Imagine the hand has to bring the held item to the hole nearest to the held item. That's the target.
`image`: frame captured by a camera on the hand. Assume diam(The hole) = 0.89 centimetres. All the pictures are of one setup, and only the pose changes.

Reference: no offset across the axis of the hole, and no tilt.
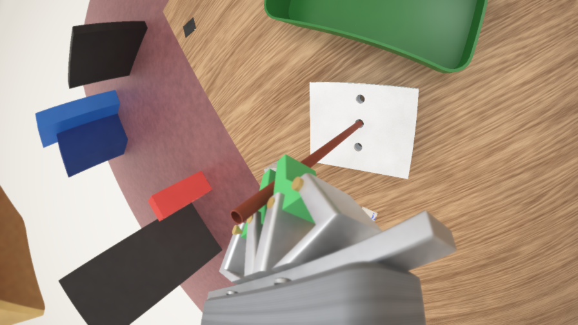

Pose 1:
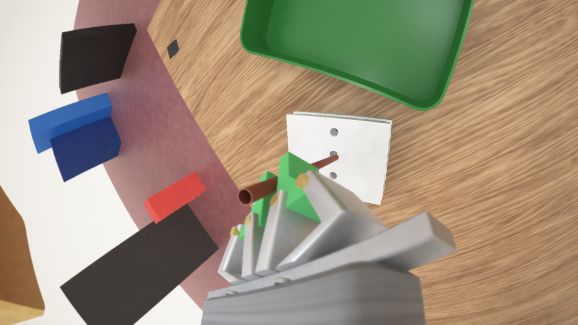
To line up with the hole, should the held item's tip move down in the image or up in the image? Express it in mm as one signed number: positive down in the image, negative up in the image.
-1.9
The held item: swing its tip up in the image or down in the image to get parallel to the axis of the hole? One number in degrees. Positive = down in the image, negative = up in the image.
-18

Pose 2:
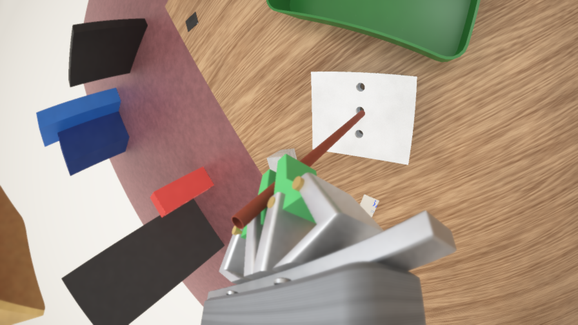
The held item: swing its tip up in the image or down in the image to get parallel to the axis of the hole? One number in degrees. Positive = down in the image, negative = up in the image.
3

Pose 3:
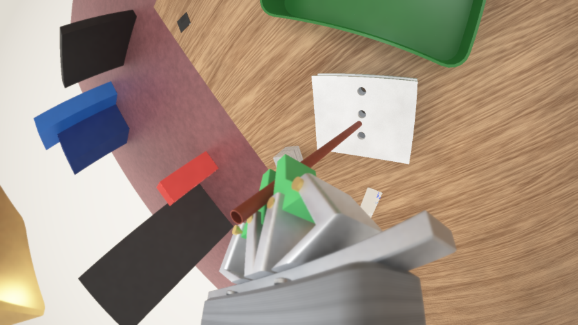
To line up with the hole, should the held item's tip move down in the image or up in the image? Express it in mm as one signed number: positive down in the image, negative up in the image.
-4.4
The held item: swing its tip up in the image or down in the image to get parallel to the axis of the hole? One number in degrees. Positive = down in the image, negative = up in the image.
-9
